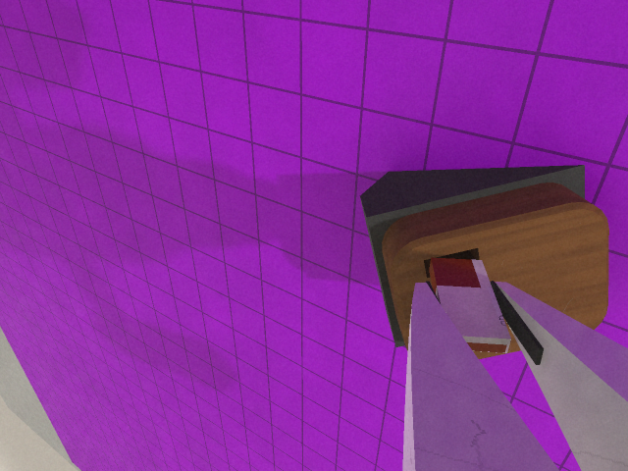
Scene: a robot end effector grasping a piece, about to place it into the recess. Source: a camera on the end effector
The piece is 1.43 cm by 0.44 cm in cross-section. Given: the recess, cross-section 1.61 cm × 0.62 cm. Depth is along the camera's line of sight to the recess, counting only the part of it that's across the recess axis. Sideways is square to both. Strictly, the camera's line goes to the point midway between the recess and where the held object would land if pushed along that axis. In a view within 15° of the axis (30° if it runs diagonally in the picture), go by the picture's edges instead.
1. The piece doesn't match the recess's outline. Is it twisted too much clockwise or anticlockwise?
clockwise
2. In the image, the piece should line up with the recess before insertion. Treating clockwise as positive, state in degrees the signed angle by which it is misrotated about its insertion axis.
+14.3°
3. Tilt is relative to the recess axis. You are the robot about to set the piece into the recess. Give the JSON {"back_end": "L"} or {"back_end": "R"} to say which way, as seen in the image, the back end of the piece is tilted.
{"back_end": "L"}
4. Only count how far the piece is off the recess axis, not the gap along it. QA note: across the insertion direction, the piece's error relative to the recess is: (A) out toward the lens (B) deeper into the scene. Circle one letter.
A
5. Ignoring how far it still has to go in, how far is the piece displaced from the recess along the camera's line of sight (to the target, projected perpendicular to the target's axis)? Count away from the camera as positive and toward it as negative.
-1.1 mm
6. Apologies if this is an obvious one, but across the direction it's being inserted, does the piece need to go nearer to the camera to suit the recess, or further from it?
further
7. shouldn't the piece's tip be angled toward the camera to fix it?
no
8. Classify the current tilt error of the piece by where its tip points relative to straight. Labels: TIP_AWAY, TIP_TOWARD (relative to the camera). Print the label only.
TIP_TOWARD
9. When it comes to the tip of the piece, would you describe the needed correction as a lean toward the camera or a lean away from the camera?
Away
